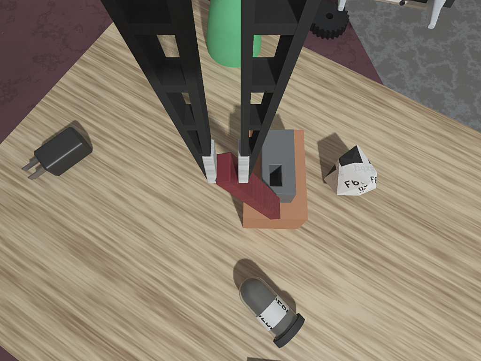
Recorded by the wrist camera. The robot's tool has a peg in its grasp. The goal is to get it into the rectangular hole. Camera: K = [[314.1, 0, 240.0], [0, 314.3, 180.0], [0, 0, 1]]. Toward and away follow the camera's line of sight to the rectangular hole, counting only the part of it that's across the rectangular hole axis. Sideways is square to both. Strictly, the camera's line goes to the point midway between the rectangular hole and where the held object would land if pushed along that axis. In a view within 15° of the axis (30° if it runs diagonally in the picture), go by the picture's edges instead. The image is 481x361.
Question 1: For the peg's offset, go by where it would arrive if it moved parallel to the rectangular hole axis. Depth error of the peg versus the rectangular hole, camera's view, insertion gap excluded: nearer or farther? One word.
nearer
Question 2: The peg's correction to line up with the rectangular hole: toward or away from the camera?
Away
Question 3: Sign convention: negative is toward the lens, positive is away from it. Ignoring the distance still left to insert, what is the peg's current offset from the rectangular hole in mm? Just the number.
-27
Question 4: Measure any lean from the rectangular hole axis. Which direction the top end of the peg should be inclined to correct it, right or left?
It should be inclined to the right.
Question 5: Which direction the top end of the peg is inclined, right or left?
It is inclined to the left.
